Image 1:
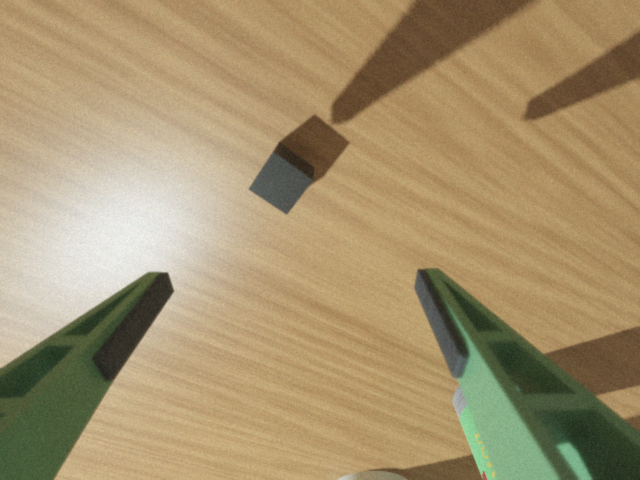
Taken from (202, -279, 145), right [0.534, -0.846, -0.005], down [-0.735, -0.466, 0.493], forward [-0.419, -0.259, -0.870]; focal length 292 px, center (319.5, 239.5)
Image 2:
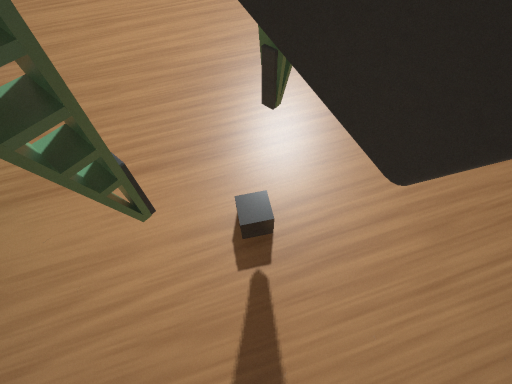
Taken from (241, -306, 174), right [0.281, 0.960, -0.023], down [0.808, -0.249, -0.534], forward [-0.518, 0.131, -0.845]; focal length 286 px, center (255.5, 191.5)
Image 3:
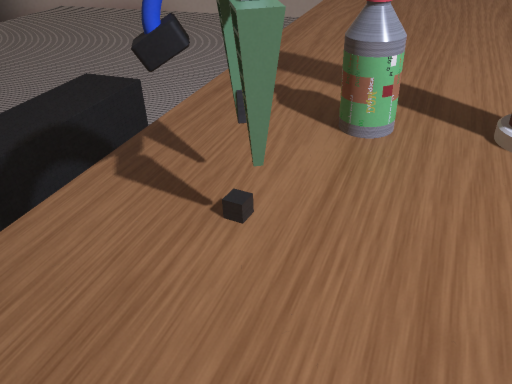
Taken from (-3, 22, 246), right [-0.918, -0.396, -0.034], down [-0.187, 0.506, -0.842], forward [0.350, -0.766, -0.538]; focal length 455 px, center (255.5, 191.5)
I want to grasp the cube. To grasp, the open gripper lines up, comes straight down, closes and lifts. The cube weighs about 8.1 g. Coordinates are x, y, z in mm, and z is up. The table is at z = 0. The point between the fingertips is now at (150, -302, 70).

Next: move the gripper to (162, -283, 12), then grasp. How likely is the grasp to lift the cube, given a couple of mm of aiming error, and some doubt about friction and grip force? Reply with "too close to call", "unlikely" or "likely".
too close to call

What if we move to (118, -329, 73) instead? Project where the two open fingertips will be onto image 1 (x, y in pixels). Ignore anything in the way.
(212, 371) and (416, 370)

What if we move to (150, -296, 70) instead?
(153, 272) and (399, 269)

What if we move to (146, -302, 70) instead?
(168, 289) and (406, 286)

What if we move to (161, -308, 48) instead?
(224, 231) and (430, 228)

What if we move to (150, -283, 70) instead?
(111, 254) and (367, 250)

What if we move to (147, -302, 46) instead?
(197, 247) and (393, 245)

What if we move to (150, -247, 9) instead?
(113, 145) and (283, 142)

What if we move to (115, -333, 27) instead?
(245, 300) and (393, 298)
